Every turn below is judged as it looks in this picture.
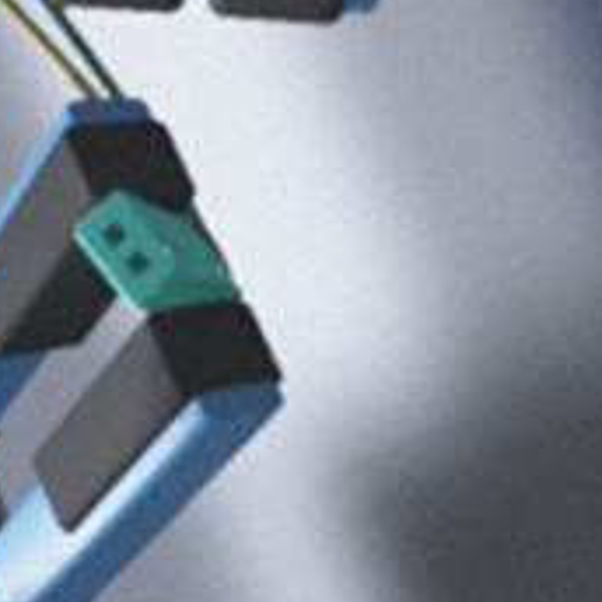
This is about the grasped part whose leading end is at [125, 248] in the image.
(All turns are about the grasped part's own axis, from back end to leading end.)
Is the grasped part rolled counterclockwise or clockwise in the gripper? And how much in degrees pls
counterclockwise, 13°

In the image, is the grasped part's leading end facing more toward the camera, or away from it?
toward

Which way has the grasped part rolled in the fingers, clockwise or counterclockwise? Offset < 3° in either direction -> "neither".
counterclockwise
